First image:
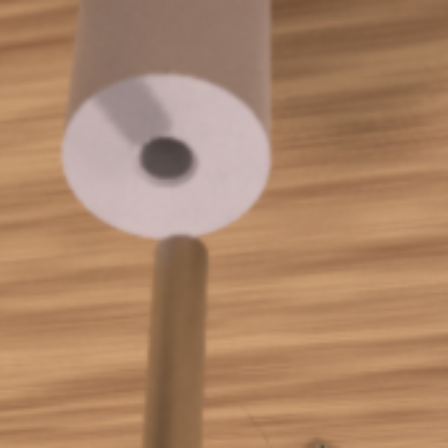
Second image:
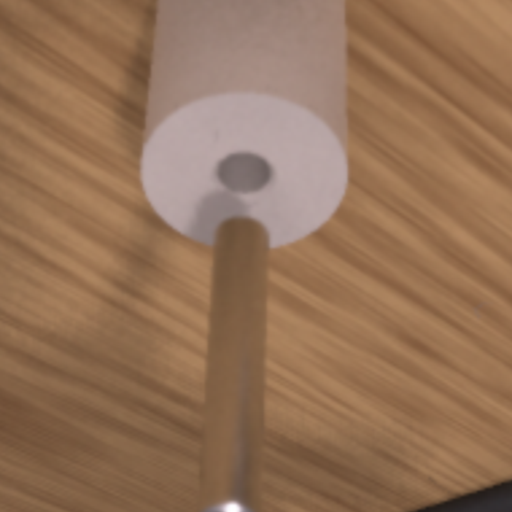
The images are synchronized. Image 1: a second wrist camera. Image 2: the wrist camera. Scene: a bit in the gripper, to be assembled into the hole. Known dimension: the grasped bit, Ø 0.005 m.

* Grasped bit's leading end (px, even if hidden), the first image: (181, 250)
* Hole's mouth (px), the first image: (165, 162)
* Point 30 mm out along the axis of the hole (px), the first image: (151, 409)
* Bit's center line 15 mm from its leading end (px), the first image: (175, 375)
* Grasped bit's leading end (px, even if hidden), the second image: (241, 232)
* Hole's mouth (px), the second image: (243, 177)
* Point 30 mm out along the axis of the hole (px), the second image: (232, 425)
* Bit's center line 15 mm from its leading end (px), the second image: (236, 360)
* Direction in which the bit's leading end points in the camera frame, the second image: [0.04, -0.85, 0.52]
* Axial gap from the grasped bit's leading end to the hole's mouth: 9.9 mm
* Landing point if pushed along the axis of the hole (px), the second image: (245, 157)
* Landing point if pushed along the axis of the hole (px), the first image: (184, 176)
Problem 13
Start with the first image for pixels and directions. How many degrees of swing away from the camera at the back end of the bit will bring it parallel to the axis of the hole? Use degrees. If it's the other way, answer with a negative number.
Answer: 0.0
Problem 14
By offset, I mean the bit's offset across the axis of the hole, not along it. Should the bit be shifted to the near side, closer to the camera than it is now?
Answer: Yes
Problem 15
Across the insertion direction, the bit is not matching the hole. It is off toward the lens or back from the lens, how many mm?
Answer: Back from the lens, 1.6 mm.
